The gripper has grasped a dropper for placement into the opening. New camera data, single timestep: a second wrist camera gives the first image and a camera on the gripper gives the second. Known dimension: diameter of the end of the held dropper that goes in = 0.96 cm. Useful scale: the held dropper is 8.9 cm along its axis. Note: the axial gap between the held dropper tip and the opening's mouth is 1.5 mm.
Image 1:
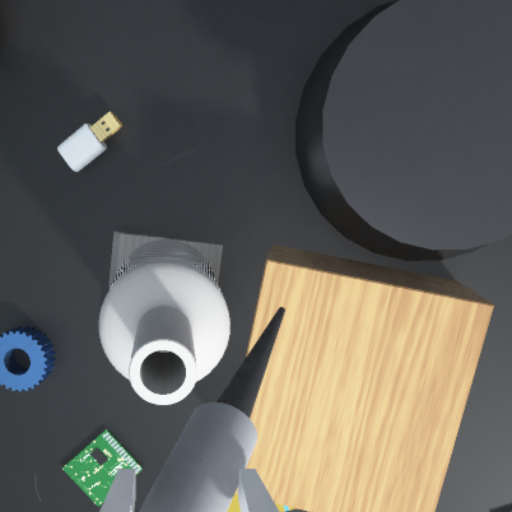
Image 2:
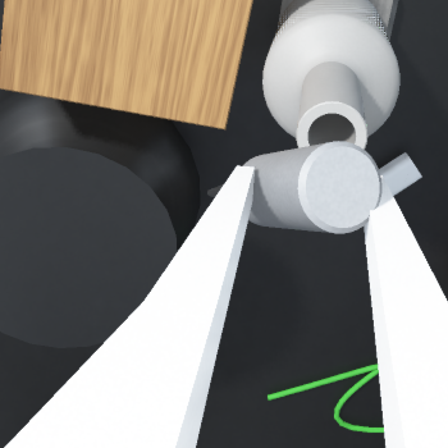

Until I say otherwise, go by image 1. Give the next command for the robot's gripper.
Swing the dropper's back end 22° to the right and 23° toward the top of the picture, pivoting on its tip. Move the dropper 33 mm to the left and 19 mm toward the bottom of the picture. Then push it straight in.
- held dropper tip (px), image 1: [282, 309]
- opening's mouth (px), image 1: [162, 372]
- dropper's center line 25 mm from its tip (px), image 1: [255, 363]
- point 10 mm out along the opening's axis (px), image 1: [162, 382]
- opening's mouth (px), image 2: [331, 136]
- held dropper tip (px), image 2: [210, 192]
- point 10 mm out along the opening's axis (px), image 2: [332, 148]
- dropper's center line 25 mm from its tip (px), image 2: [235, 191]
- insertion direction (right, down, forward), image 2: [0.05, -0.37, 0.93]
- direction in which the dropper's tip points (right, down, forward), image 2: [-0.35, 0.02, 0.94]
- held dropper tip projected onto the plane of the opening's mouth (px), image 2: [211, 190]
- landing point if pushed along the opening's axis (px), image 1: [281, 308]
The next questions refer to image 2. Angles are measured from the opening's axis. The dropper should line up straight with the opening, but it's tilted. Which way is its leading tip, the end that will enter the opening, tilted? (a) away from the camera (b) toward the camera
a
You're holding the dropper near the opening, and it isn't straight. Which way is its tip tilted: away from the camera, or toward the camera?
away
